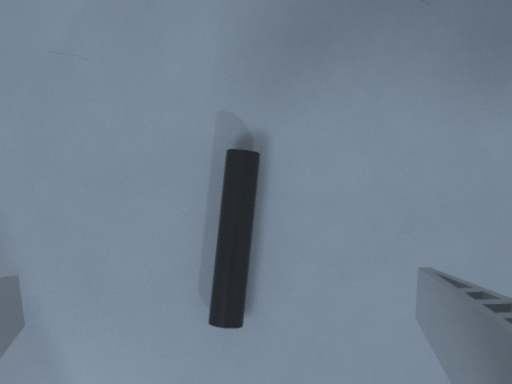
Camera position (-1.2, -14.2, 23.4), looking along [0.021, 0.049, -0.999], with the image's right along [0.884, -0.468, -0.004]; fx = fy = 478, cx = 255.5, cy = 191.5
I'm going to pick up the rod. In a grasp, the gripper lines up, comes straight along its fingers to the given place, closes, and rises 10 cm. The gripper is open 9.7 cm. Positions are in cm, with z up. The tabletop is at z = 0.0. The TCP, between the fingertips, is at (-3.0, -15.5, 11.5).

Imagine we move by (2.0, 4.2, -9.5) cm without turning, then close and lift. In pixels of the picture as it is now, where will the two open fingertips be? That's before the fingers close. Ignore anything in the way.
(123, 158) and (339, 154)

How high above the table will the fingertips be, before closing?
2.0 cm

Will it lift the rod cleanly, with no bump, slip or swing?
No
